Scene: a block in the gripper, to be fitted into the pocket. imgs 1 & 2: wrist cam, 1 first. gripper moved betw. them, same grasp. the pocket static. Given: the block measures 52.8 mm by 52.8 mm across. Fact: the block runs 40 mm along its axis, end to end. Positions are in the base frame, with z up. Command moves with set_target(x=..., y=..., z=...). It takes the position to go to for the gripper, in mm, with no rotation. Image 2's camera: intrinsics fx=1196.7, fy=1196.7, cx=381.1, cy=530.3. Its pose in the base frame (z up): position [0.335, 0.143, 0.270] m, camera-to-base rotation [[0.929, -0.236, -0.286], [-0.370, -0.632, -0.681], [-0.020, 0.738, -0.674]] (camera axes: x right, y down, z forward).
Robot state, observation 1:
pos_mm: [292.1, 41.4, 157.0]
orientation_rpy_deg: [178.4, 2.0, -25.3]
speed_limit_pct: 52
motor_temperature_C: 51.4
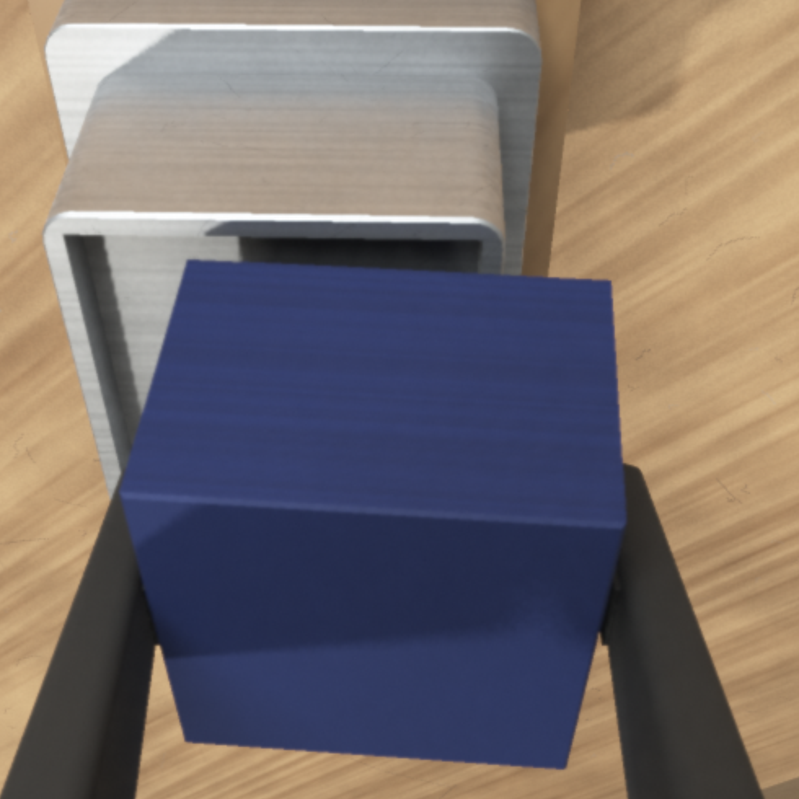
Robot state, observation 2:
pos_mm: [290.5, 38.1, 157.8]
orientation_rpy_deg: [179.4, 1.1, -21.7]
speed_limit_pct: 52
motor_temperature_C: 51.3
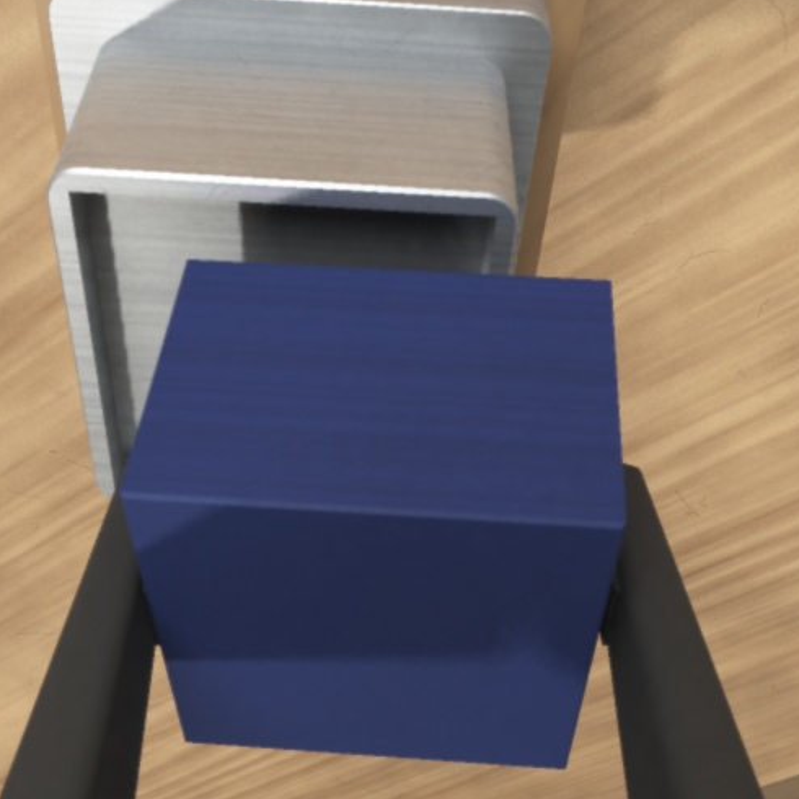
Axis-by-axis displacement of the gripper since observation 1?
[-1.6, -3.3, 0.8]
